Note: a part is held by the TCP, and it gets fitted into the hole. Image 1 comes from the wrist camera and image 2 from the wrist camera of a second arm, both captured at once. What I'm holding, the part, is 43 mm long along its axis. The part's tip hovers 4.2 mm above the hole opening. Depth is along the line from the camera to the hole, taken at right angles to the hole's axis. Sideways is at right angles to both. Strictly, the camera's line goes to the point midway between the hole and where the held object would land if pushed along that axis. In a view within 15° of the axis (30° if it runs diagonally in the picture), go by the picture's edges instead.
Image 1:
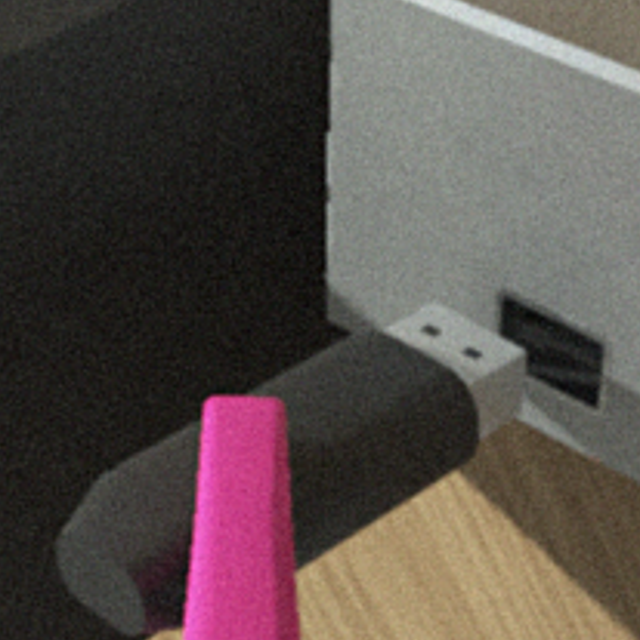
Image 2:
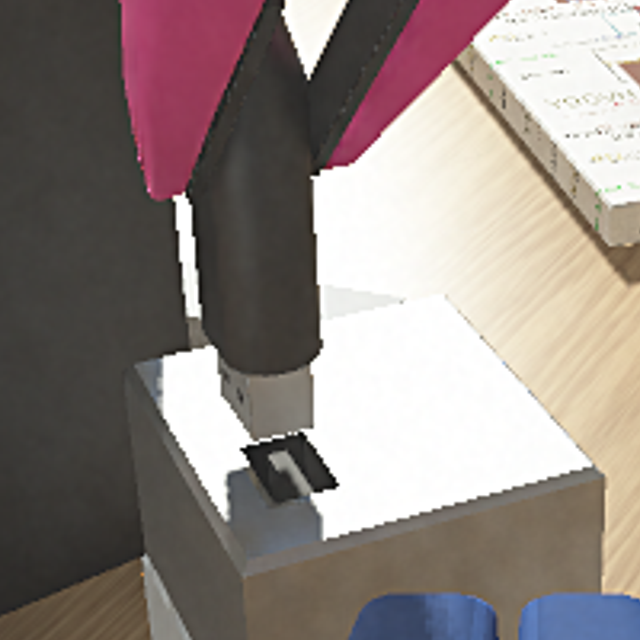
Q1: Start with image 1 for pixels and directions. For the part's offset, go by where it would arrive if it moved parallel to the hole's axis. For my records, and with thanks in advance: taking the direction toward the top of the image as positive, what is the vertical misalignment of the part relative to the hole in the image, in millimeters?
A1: +3.2 mm
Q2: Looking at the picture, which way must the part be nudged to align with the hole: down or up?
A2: Down
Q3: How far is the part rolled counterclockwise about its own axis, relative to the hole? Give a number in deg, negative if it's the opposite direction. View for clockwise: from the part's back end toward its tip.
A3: 0.0
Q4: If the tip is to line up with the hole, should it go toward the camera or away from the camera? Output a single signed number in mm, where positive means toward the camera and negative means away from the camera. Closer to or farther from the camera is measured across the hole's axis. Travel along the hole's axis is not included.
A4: +3.2
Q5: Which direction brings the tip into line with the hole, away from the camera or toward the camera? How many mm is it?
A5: Toward, 3.2 mm
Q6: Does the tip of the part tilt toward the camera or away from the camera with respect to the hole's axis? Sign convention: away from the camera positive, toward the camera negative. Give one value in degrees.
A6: -0.9
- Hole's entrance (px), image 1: [550, 351]
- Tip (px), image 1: [478, 356]
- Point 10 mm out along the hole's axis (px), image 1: [478, 401]
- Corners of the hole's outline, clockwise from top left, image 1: [502, 293], [605, 343], [598, 410], [497, 359]
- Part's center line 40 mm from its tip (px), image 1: [134, 562]
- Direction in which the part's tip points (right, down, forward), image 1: [0.71, -0.37, 0.59]
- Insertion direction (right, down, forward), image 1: [0.68, -0.40, 0.61]
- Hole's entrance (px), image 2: [289, 467]
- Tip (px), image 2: [267, 411]
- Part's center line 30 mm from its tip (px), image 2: [246, 138]
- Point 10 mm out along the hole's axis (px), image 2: [283, 384]
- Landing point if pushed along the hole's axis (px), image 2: [270, 445]
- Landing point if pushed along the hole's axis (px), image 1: [508, 336]
